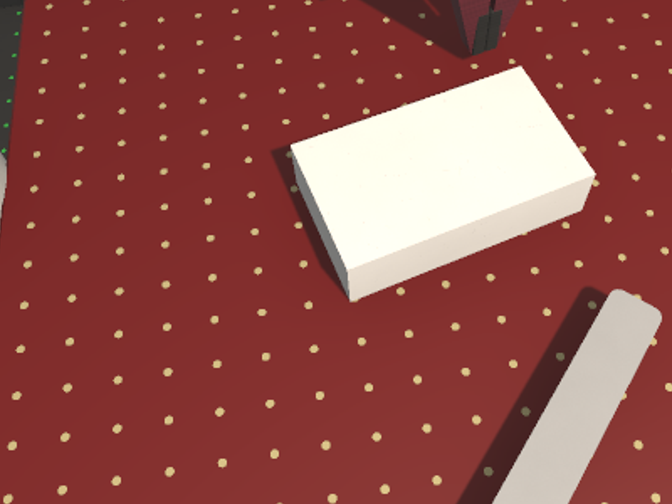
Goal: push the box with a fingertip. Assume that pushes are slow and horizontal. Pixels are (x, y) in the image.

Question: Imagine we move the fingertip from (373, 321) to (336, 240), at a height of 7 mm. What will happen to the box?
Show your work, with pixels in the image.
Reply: In the image, it goes mostly up.
The center of mass is at (439, 178). Projected to the push's height, it's at (438, 189).
The push's line passes left of the center of mass.
Pushing up, left of the center of mass, turns it clockwise.
Answer: It slides, and turns clockwise by about 20° (seen from above).
